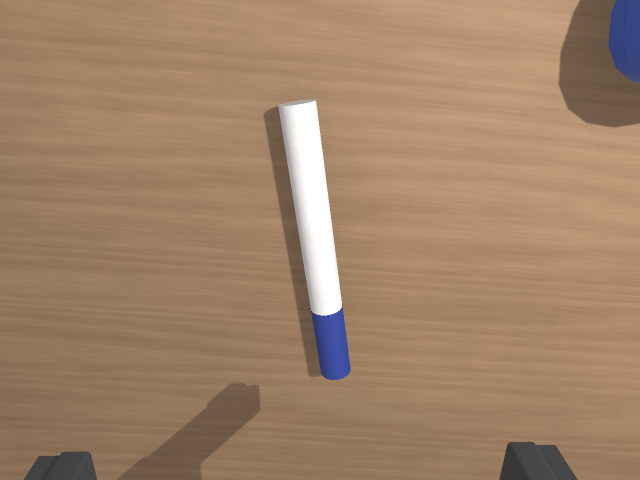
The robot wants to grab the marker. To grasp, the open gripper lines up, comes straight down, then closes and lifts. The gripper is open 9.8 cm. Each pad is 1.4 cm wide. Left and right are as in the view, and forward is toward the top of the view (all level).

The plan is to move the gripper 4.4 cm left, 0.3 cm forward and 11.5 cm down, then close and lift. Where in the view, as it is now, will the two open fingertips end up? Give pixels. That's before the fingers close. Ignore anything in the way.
[103, 260] and [312, 259]

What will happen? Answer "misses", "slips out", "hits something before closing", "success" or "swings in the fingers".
hits something before closing

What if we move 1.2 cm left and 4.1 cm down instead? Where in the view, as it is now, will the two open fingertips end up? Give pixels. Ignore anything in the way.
[113, 367] and [415, 362]
